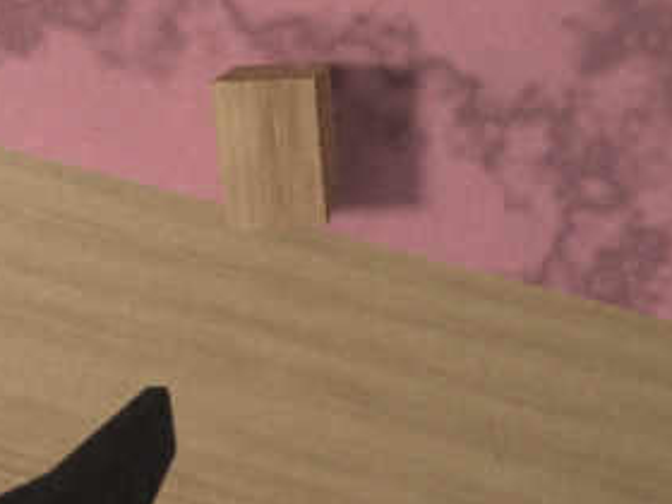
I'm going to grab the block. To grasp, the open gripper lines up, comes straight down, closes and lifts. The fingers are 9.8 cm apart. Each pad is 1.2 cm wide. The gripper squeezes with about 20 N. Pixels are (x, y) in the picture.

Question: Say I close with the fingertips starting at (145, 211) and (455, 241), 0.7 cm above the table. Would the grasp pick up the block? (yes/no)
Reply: no
